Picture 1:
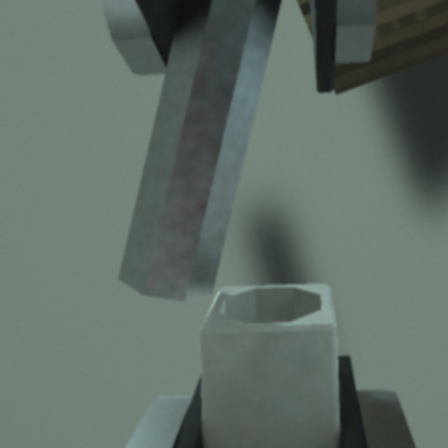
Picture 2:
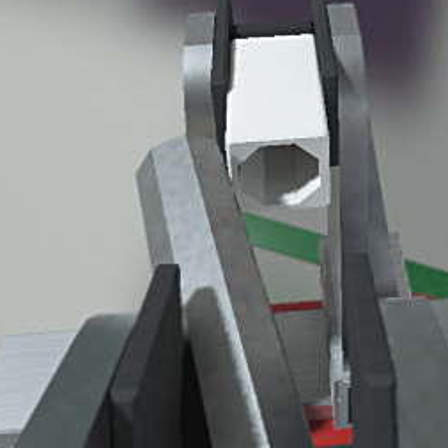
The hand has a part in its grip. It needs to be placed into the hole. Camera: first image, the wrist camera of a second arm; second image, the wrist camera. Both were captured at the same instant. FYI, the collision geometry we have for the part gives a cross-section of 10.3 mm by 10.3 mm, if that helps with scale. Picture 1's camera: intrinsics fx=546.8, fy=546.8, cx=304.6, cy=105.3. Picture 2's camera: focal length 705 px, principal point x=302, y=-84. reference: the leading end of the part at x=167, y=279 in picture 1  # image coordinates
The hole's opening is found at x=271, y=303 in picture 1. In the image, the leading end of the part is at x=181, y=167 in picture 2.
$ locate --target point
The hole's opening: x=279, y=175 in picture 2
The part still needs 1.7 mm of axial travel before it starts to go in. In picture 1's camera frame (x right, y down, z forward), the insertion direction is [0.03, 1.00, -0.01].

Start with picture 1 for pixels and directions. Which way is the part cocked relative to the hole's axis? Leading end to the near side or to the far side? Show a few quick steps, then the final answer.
If it were straight, the part would be seen about 74° from end-on
It's seen about 68° from end-on
Its back end leans 74 - 68 = 6° to the near side, so its leading end points to the far side
Final answer: far side

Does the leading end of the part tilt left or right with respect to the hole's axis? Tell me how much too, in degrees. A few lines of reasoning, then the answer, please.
Leading end at x=167, y=279
30 mm back along its center line: x=227, y=21
If it were straight, that would be at x=159, y=15
The difference has a component of 68.2 px right
At about 9.02 px/mm, that's 68.2 / 9.02 = 7.6 mm
Its back end leans asin(7.6 / 30) = 15° that way, so its leading end points left
Final answer: left, 15°

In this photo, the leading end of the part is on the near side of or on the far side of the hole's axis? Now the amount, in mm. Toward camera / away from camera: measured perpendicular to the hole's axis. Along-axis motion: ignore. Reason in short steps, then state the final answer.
Picture 1: leading end at x=167, y=279, hole at x=271, y=303
Picture 2: leading end at x=181, y=167, hole at x=279, y=175
Let g be the gap along the axis, d the offset away from picture 1's camera, and s the offset to the right in picture 1
s ≈ -11.2 mm
In picture 1 it looks 3.2 mm out along the axis: 0.95 g + 0.32 d + 0.03 s = 3.2
In picture 2 it looks -1.7 mm out along the axis: 0.72 g - 0.68 d - 0.12 s = -1.7
Solving: g = 1.6 mm, d = 6.2 mm
Final answer: far side, 6.2 mm

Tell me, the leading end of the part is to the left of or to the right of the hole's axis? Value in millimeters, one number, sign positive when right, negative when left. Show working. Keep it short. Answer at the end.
Leading end at x=167, y=279, hole at x=271, y=303
Gap along the axis ≈ 1.7 mm
Pushed straight in, it lands at x=167, y=293
Its miss has a component of 103.7 px left
Scale that way ≈ 9.26 px/mm
Offset = 103.7 / 9.26 = 11.2 mm
Final answer: -11.2
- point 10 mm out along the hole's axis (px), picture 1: x=268, y=208
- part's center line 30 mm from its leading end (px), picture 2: x=243, y=421
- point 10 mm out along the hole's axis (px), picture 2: x=282, y=241
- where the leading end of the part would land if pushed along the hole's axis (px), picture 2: x=182, y=157

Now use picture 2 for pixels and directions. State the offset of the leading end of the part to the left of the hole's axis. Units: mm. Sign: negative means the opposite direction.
12.5

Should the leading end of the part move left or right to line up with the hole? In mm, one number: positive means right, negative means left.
12.5

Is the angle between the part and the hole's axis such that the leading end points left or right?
left

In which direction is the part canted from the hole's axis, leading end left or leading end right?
left
